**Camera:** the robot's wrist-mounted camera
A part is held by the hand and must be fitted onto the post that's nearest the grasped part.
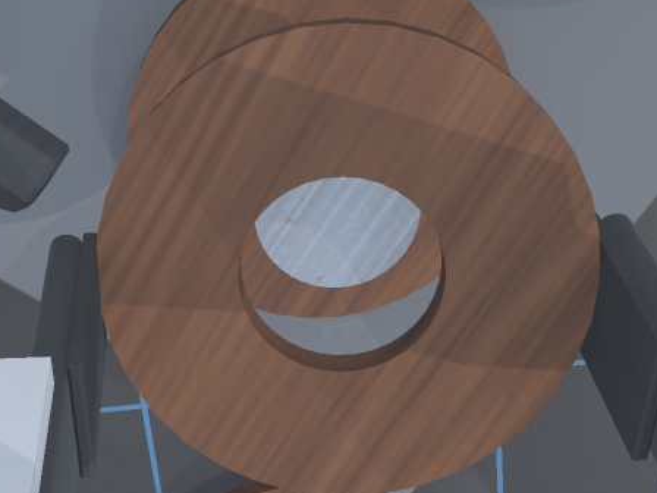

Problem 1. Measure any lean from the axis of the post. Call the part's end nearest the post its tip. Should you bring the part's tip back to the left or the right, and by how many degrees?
The left, 3°
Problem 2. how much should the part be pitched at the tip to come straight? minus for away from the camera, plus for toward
+5°
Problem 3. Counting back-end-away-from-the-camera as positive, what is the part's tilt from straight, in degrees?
-5 degrees
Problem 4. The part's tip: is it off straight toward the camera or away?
Away, by 5°.
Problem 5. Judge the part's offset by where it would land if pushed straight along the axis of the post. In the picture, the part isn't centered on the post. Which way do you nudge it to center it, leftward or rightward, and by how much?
Rightward, 1.1 mm
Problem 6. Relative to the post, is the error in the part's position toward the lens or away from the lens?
Away from the lens
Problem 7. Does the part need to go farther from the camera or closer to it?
Closer to the camera, by 4.0 mm.
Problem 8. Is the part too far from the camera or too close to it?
Too far from the camera, by 4.0 mm.
